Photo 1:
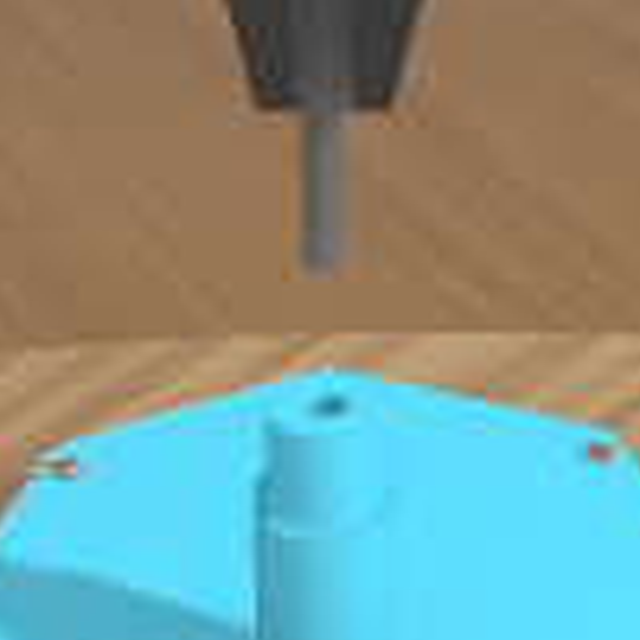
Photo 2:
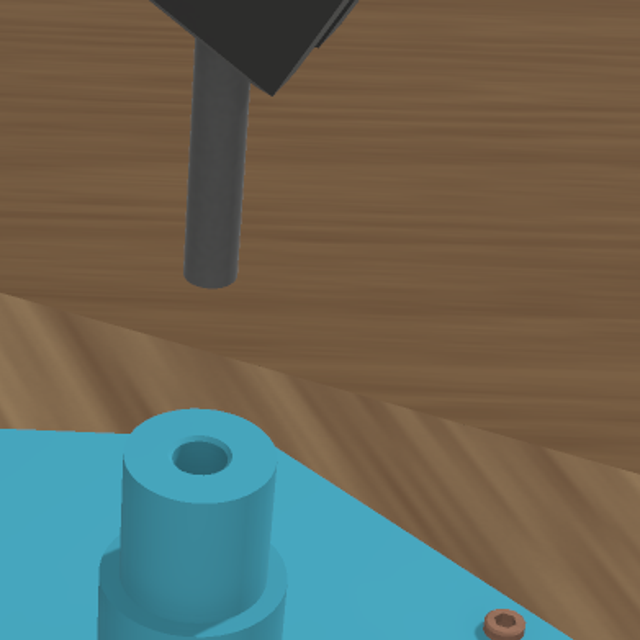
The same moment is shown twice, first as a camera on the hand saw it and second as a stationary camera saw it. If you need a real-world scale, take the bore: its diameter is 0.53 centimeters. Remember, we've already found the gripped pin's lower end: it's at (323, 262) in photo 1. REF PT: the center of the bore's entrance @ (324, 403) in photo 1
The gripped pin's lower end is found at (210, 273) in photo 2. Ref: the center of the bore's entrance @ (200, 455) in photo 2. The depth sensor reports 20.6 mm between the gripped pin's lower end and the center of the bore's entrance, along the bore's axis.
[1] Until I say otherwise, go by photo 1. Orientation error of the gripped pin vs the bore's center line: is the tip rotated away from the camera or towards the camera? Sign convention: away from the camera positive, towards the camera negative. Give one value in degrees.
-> 0
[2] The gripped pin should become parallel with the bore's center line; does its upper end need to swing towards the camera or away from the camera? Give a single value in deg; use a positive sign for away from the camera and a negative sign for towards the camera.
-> 0
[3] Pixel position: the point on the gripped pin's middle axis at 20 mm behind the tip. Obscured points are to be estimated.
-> (323, 110)
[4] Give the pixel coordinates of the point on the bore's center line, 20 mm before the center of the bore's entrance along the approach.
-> (323, 267)
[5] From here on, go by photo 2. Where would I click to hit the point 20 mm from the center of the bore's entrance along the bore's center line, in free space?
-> (210, 278)
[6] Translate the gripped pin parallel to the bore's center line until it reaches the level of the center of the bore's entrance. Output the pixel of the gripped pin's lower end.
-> (199, 455)
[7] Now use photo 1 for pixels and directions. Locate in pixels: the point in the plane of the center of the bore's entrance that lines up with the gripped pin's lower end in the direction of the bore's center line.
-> (323, 403)
